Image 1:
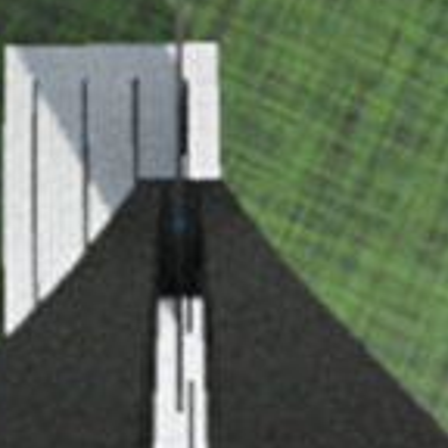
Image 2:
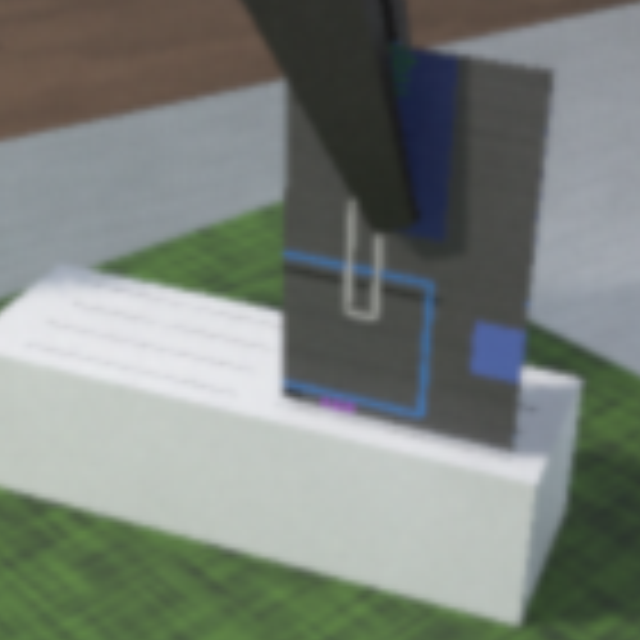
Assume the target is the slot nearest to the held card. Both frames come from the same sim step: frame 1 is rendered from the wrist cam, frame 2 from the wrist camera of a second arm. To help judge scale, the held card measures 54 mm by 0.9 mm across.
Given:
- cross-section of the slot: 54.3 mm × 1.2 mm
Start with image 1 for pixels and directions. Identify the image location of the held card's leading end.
[181, 204]
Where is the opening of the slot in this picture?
[188, 205]
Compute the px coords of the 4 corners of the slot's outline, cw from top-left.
[183, 82], [188, 82], [192, 329], [187, 329]
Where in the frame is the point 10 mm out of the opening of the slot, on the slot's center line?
[188, 203]
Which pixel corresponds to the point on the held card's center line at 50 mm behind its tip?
[180, 197]
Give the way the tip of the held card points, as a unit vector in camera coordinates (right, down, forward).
[0.00, 0.17, 0.99]
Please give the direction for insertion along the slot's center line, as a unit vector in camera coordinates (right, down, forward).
[0.00, 0.18, 0.98]
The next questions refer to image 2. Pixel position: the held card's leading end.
[394, 423]
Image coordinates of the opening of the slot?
[391, 431]
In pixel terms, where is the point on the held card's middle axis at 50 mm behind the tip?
[407, 217]
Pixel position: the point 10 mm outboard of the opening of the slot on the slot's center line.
[394, 392]
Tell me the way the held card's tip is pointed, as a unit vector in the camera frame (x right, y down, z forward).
[-0.05, 0.88, 0.47]
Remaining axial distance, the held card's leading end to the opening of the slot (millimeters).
1.3 mm
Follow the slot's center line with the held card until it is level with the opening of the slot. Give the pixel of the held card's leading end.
[394, 428]
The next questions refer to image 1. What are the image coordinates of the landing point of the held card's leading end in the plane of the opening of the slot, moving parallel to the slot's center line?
[181, 204]
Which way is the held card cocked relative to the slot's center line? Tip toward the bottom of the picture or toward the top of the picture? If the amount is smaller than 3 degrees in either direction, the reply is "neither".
neither
